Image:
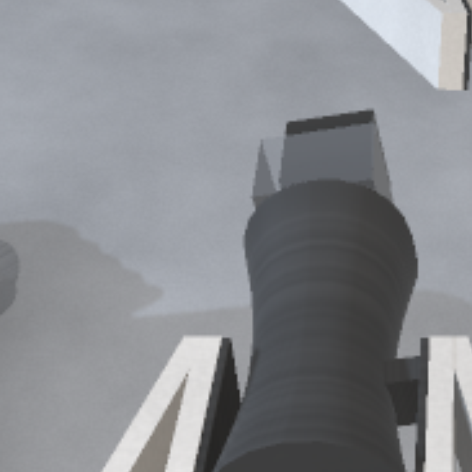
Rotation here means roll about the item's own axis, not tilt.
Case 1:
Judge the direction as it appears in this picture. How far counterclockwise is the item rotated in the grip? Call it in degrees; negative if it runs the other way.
9
